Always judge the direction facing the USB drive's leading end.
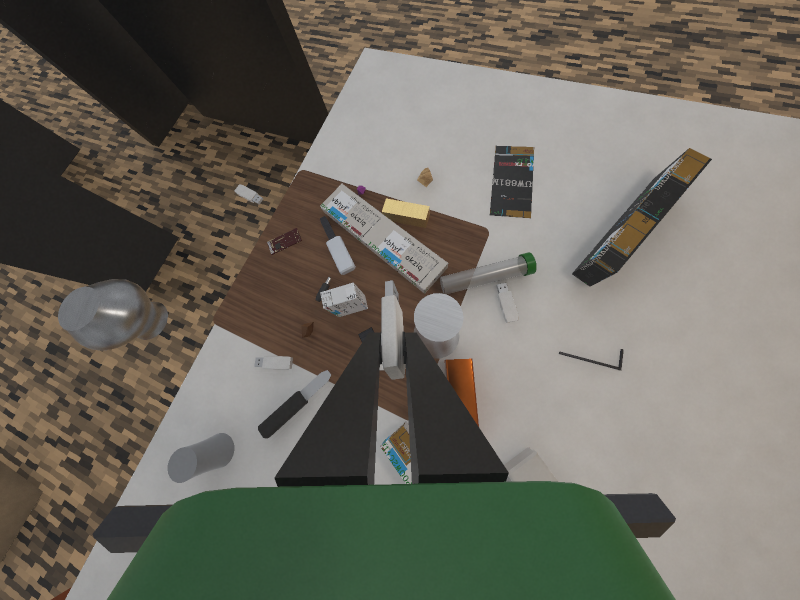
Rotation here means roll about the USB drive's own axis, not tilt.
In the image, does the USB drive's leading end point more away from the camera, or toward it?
Away

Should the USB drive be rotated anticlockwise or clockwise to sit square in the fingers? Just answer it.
Anticlockwise
